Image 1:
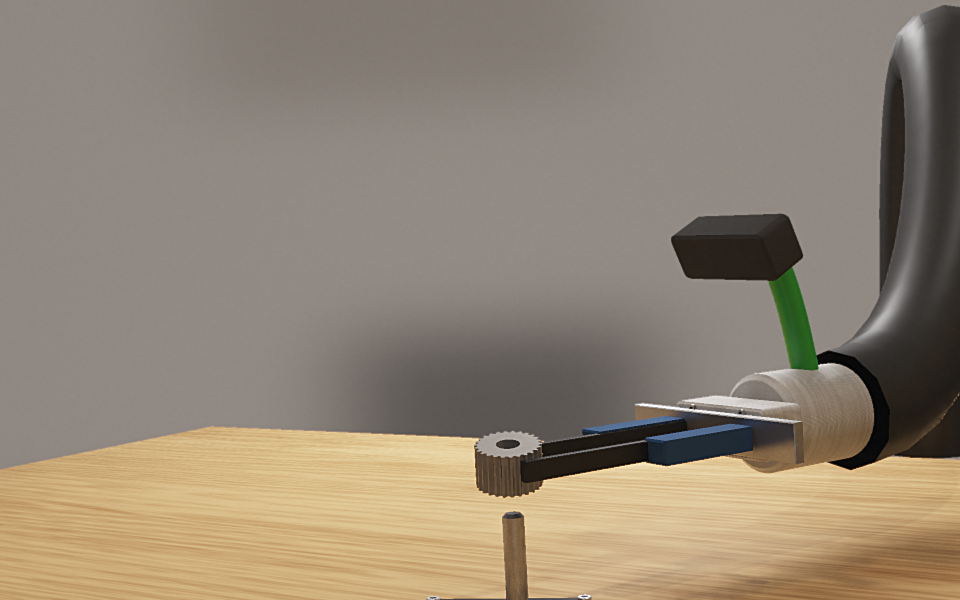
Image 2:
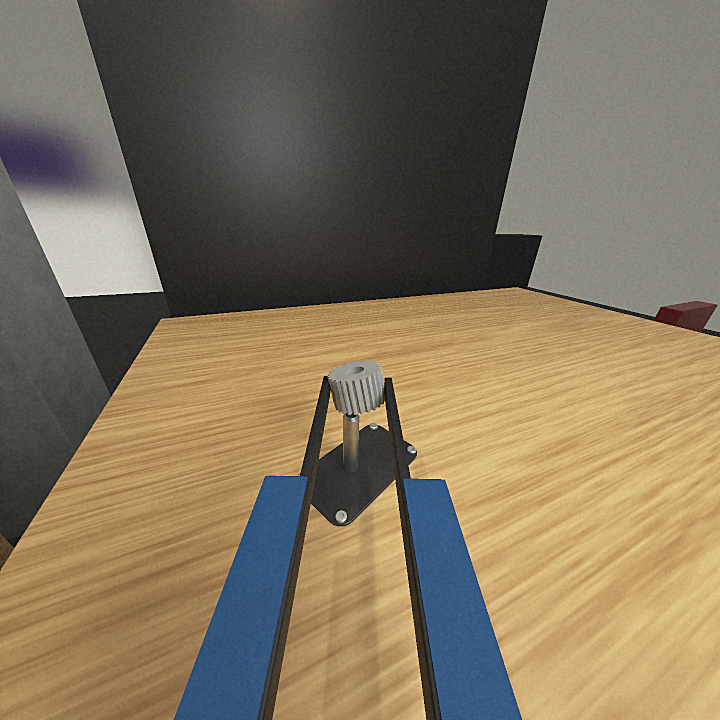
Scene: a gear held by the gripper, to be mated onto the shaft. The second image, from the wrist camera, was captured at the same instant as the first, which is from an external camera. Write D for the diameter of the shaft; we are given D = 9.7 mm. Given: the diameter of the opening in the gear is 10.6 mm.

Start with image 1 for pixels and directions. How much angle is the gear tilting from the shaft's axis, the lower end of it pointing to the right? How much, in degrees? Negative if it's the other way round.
0

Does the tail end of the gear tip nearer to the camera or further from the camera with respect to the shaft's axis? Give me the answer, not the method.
Nearer

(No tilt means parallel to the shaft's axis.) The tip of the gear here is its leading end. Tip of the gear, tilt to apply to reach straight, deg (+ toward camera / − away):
14°

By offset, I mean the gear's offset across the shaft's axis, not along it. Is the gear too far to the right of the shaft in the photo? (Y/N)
N

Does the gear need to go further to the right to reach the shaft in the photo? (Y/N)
Y

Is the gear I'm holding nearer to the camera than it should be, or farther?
It's farther than it should be.

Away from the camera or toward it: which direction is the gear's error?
Away from the camera.
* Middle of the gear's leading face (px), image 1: x=509, y=483
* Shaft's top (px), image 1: x=512, y=512
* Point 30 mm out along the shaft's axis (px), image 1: x=509, y=444
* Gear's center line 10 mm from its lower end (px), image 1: x=508, y=462
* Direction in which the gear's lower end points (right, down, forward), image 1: [0.05, 0.96, 0.29]
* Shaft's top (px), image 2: x=351, y=414
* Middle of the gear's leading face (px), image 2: x=360, y=400
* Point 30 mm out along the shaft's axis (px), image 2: x=351, y=369
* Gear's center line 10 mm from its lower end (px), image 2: x=357, y=384
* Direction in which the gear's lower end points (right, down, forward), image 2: [0.18, 0.93, 0.33]
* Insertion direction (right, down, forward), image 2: [-0.02, 0.89, 0.45]
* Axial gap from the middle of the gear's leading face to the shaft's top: 11.8 mm
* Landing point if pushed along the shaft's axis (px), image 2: x=360, y=417
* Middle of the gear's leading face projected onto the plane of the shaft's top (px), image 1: x=511, y=510

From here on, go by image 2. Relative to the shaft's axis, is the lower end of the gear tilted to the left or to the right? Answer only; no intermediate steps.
Right

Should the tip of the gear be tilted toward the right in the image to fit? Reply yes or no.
no
